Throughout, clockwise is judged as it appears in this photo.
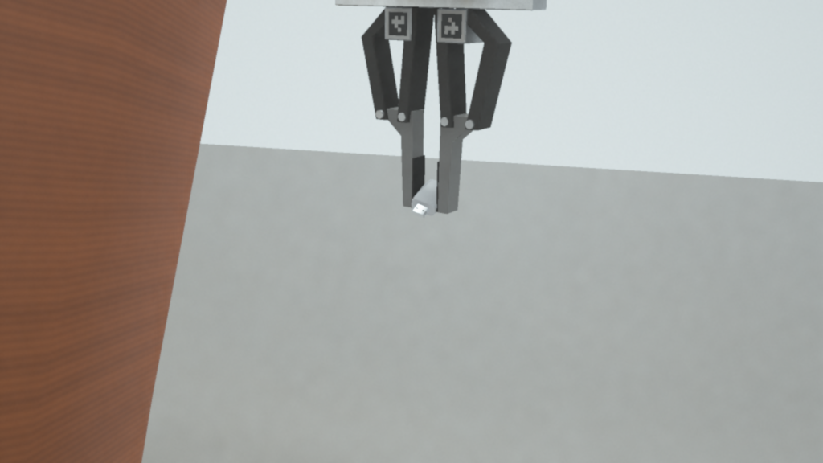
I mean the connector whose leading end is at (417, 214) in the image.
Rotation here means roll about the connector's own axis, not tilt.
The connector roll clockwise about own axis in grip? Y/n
Yes
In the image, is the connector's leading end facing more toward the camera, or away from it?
Toward
